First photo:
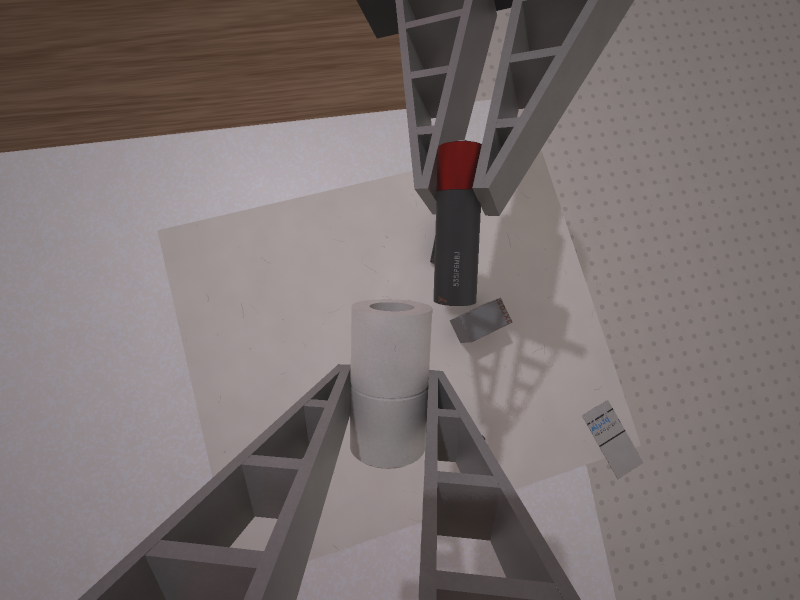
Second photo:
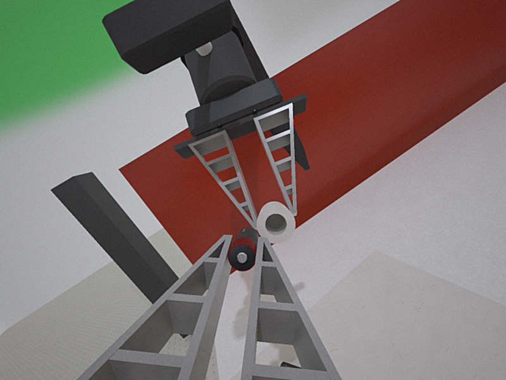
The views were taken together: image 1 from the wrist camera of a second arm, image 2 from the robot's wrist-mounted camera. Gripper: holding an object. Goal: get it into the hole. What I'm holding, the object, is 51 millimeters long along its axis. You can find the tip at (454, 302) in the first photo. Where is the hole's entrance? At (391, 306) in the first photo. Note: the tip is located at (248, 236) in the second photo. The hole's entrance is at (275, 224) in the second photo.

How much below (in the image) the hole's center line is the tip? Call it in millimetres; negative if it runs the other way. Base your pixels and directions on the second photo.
8.7
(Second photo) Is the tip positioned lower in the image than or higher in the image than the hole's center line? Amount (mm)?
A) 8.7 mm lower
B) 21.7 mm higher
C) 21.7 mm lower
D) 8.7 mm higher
A
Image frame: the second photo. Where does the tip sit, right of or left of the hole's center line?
left
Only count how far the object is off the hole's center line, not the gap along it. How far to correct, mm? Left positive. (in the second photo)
-19.2 mm
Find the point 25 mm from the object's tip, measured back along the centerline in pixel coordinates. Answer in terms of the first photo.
(457, 226)
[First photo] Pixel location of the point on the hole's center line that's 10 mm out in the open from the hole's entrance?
(392, 277)
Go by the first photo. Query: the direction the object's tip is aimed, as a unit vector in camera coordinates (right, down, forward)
[-0.01, 0.99, 0.17]
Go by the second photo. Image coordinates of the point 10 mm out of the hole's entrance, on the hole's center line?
(276, 226)
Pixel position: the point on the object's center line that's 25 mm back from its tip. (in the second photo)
(245, 245)
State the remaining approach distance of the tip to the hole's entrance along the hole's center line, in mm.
2.2 mm
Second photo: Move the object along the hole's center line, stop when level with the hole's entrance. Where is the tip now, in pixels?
(248, 236)
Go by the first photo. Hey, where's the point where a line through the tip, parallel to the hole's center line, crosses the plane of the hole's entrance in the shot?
(454, 309)
